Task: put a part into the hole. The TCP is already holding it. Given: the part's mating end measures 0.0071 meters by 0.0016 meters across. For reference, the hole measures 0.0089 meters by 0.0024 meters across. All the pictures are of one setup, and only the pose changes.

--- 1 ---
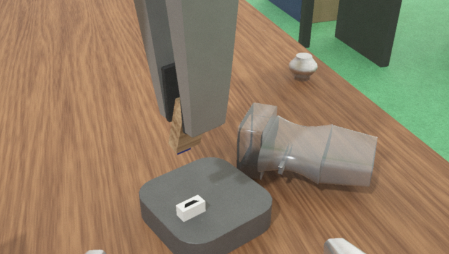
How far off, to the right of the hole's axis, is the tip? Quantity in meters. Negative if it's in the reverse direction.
-0.002
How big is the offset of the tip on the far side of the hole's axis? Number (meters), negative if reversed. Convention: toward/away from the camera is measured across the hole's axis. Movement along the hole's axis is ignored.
0.004
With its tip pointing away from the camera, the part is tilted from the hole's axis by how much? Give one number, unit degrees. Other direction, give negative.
16
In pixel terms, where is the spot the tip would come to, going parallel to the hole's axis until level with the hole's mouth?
(185, 197)

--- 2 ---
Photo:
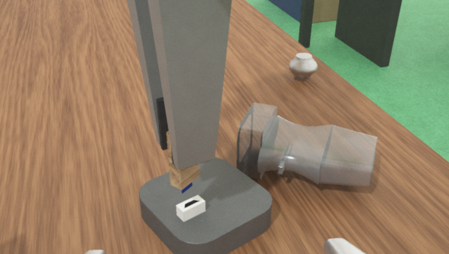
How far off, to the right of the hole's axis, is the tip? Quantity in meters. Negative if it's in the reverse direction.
-0.002
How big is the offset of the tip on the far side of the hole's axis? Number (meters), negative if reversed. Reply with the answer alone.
-0.004
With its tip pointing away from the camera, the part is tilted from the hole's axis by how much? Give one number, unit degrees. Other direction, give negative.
0
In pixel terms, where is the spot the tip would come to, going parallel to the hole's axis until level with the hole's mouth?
(186, 208)

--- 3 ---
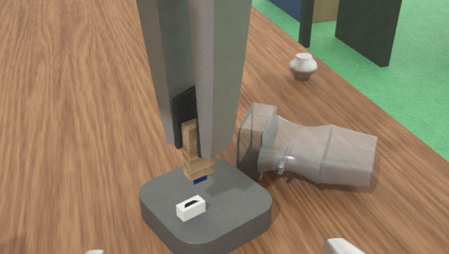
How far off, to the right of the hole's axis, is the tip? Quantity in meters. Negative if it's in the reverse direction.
0.004
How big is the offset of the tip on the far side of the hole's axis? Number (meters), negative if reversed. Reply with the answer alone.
0.002
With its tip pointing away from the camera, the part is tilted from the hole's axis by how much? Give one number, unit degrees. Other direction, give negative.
2
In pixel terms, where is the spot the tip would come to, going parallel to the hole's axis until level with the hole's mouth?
(200, 199)

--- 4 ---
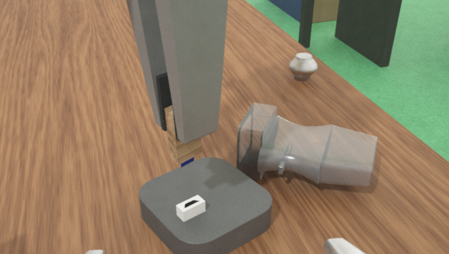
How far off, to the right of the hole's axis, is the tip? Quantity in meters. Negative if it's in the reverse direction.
-0.001
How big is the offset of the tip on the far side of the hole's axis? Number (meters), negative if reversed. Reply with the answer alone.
0.002
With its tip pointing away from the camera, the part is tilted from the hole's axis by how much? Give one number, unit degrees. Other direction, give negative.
9
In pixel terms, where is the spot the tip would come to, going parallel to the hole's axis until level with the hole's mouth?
(188, 200)

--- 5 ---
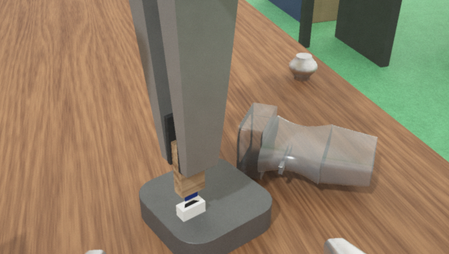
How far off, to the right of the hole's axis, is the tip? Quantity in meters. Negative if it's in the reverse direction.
0.000
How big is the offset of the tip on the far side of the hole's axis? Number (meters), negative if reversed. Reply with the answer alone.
0.000
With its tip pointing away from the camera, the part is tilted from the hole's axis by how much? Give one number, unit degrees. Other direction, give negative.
0
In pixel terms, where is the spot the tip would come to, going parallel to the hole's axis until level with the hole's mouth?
(190, 203)

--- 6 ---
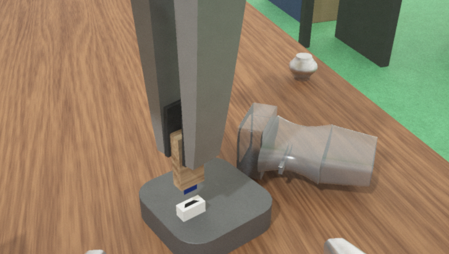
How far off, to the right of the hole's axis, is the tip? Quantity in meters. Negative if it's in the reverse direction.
0.000
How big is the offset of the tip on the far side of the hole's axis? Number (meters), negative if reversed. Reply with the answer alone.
0.000
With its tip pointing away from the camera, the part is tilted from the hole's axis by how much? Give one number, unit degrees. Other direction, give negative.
0
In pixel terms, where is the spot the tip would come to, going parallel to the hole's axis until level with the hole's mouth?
(190, 203)
